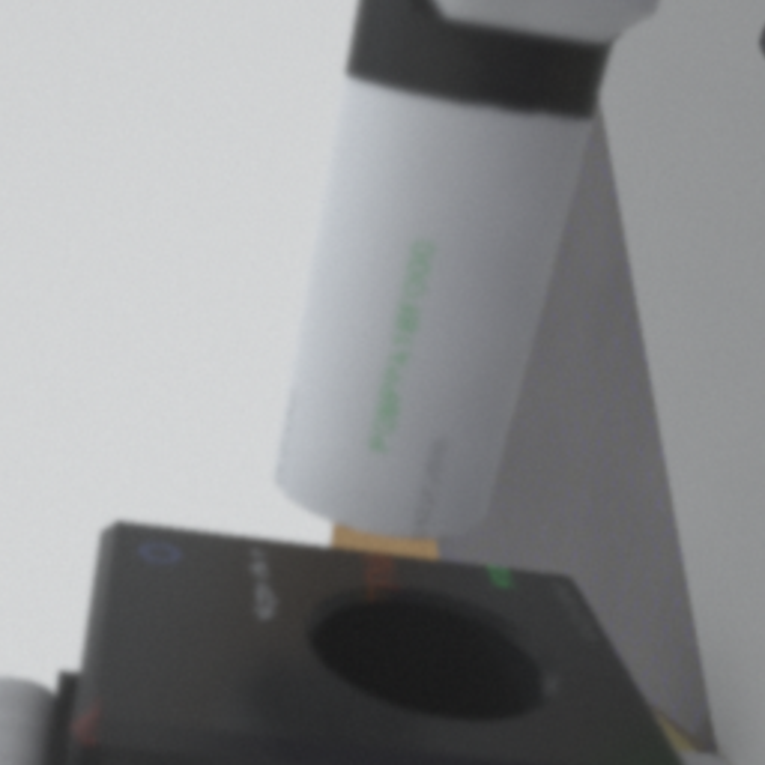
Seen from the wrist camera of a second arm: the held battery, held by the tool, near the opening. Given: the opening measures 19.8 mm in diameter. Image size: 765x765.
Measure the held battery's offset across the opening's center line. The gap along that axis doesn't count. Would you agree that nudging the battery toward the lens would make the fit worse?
No
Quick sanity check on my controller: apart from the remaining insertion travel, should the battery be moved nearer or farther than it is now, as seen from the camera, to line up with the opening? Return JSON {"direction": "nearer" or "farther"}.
{"direction": "nearer"}
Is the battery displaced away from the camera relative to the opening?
Yes
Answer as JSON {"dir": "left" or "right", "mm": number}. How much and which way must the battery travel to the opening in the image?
{"dir": "right", "mm": 7.4}
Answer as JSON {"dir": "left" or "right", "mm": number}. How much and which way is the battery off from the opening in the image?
{"dir": "left", "mm": 7.4}
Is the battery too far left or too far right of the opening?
left
